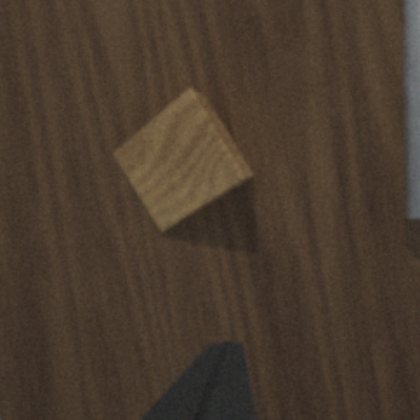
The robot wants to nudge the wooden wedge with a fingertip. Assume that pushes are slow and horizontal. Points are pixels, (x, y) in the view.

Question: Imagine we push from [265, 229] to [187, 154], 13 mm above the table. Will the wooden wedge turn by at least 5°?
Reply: No.
